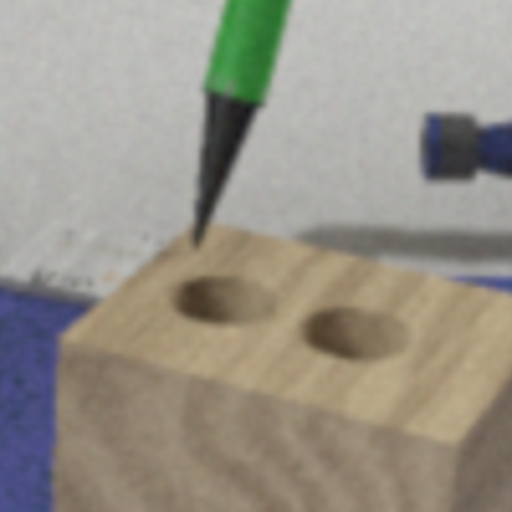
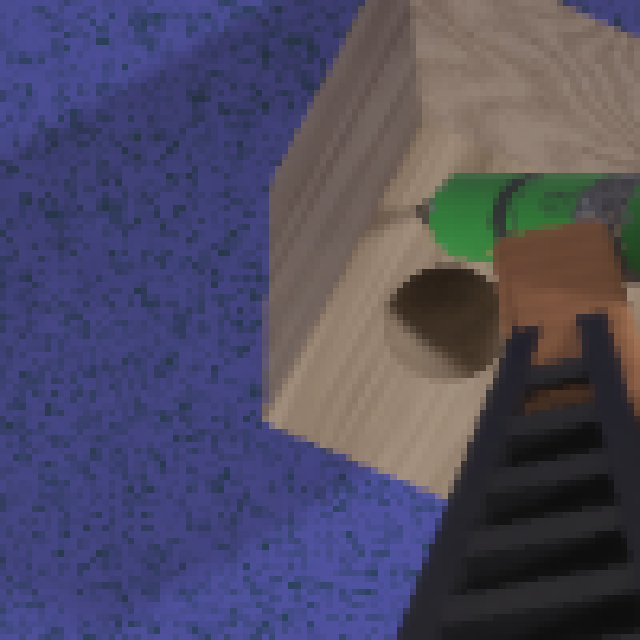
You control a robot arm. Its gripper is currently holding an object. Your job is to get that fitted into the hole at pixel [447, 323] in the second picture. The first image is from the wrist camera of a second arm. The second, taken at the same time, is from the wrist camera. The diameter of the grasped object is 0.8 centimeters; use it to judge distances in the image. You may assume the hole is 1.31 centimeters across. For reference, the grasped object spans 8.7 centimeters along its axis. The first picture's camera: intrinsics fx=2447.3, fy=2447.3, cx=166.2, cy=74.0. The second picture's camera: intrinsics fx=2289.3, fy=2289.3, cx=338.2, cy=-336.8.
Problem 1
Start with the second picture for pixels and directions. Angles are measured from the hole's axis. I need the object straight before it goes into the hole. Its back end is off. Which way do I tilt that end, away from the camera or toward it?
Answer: Away from the camera.

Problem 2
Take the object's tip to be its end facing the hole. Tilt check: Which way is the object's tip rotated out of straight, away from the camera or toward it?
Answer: The tip is rotated 25° away from the camera.

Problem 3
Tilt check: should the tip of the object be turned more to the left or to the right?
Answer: right

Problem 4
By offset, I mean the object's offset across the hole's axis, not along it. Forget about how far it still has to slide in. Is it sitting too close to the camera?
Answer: Yes

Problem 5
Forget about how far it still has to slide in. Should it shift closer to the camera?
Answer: No

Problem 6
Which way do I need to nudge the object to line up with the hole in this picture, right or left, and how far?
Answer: Right, 1.9 mm

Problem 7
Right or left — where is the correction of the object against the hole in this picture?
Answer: Right

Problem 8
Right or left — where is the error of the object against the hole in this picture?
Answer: Left
